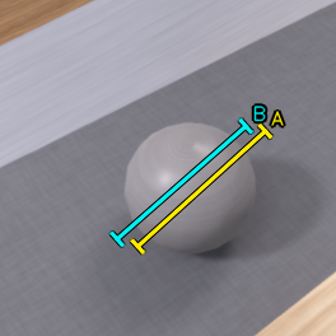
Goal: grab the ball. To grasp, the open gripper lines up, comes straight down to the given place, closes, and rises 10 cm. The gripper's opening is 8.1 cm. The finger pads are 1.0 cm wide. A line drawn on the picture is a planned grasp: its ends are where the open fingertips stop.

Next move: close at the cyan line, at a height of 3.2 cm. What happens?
It's held firmly, and lifts cleanly.
